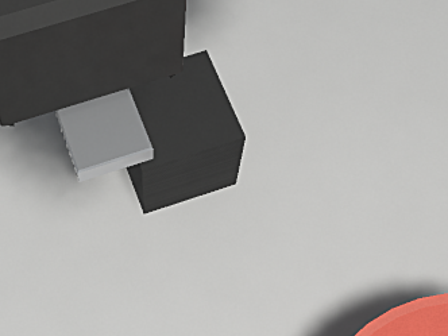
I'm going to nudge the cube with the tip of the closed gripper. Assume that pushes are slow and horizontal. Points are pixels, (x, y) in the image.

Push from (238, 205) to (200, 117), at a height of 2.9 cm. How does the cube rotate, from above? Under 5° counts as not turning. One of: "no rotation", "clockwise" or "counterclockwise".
counterclockwise

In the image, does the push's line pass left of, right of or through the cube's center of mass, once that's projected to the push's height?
Right of it
